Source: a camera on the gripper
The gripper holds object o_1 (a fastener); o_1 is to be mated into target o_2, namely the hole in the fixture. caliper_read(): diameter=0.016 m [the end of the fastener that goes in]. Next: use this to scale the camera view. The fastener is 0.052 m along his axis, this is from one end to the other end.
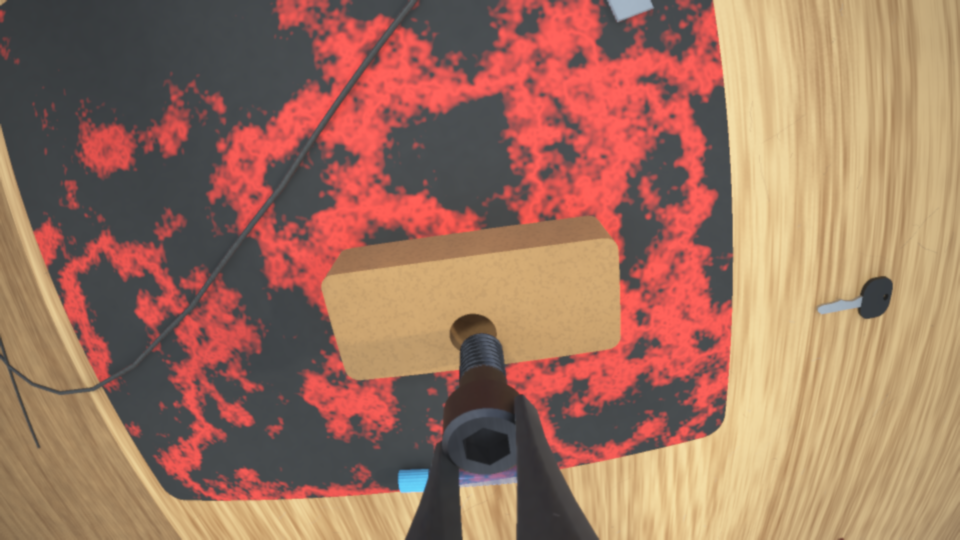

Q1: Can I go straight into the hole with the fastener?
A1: Not yet. Move the fastener 0.003 m left and 0.003 m toward the camera. Then slide it straight in.
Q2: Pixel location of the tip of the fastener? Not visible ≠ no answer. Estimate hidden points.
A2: (481, 351)
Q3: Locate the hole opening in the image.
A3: (473, 334)
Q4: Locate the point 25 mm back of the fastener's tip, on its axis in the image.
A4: (483, 391)
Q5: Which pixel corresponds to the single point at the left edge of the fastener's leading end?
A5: (461, 351)
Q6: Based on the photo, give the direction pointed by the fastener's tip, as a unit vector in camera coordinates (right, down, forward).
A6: [-0.01, -0.37, 0.93]
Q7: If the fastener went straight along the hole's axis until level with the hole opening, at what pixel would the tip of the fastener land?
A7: (480, 341)
